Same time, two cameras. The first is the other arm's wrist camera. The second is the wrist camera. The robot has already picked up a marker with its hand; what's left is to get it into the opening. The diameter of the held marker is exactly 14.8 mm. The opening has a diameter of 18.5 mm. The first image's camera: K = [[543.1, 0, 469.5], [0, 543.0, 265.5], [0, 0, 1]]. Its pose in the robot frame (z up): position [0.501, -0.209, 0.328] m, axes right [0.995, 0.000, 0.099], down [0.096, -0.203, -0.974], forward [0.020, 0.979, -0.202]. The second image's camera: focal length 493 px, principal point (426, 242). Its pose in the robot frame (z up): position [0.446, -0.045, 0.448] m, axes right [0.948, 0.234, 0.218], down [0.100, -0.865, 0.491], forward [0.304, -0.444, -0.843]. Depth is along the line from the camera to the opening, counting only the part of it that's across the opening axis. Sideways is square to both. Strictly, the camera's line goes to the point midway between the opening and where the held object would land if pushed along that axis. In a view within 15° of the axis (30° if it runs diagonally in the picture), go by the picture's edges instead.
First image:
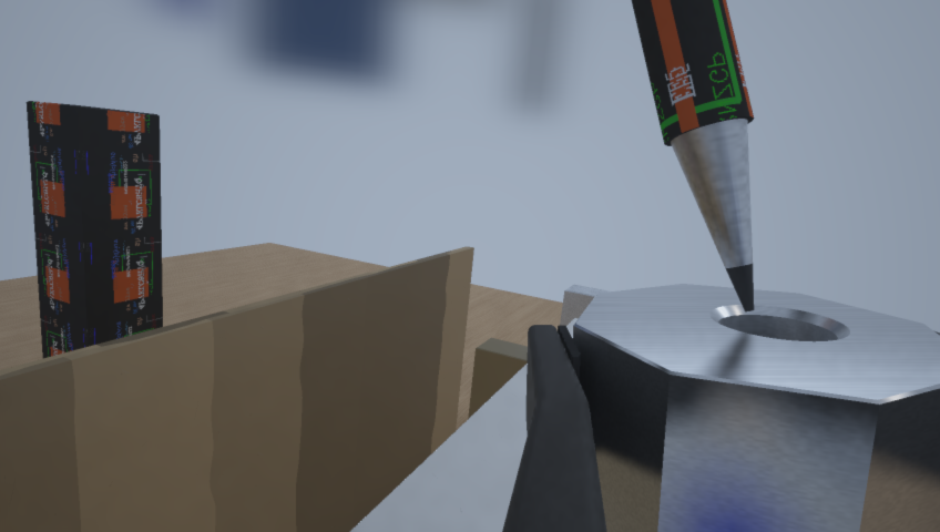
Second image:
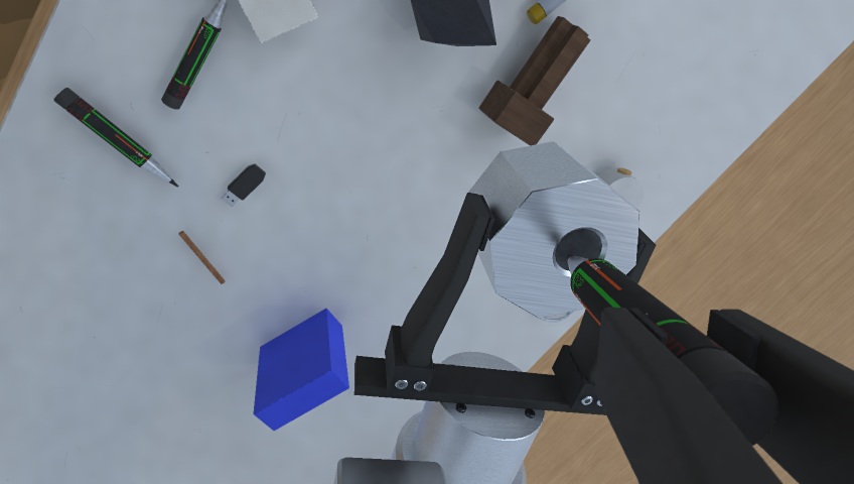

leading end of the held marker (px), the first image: (749, 310)
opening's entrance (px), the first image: (776, 321)
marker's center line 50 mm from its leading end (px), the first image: (685, 34)
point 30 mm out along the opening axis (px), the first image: (796, 147)
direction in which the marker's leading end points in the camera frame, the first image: [0.21, 0.98, -0.04]
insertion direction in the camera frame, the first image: [0.00, 0.98, 0.20]
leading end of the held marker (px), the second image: (568, 256)
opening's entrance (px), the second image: (580, 252)
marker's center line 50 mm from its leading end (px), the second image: (614, 300)
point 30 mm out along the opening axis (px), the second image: (616, 298)
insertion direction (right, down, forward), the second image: [-0.13, -0.47, 0.87]
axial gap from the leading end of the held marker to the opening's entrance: 2.2 mm
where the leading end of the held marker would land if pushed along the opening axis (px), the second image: (565, 253)
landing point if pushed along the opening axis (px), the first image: (748, 323)
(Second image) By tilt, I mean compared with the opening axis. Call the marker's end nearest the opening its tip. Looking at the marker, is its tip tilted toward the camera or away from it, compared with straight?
away
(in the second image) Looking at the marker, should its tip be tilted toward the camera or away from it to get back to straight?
toward
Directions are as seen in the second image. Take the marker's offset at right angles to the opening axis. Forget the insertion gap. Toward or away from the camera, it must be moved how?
Away from the camera
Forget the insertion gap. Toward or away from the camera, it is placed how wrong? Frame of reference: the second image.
Too much toward the camera
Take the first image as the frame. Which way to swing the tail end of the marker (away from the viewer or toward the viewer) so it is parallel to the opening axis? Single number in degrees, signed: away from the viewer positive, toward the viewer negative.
-6
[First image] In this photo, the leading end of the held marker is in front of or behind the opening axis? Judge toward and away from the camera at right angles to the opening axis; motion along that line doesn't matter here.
in front
